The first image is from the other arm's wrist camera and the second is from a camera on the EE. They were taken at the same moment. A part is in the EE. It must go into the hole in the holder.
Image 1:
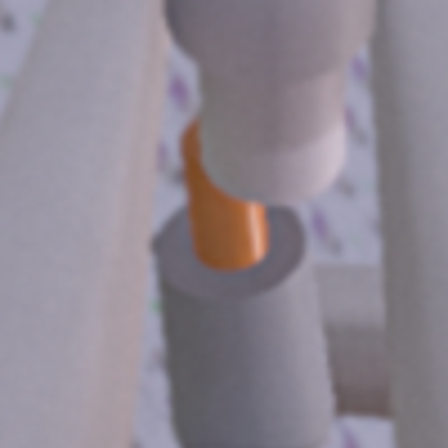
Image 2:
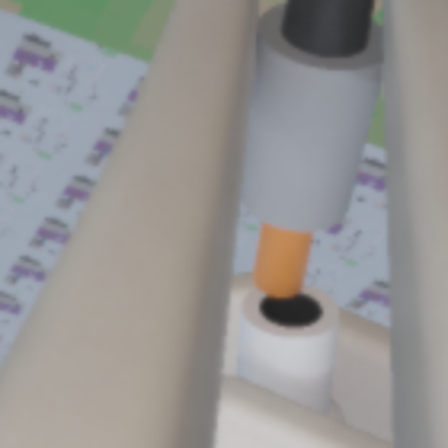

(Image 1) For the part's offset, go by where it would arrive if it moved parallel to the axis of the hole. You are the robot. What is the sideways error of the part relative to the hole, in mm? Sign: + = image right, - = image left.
-3 mm

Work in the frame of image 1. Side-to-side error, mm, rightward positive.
-3 mm

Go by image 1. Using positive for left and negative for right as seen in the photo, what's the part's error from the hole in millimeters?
+3 mm

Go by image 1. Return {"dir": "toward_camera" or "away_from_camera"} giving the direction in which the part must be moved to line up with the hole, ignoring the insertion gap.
{"dir": "toward_camera"}

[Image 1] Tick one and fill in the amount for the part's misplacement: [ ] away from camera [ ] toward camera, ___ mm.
Away from camera, 1 mm

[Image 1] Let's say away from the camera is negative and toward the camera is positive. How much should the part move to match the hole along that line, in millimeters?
+1 mm

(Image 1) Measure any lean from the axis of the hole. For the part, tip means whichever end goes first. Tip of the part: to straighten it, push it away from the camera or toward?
Toward

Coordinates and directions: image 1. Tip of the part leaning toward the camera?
No

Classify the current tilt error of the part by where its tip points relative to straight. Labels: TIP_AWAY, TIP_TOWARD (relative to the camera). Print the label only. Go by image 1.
TIP_AWAY

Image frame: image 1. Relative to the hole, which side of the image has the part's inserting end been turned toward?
Left

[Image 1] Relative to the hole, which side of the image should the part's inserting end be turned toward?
Right
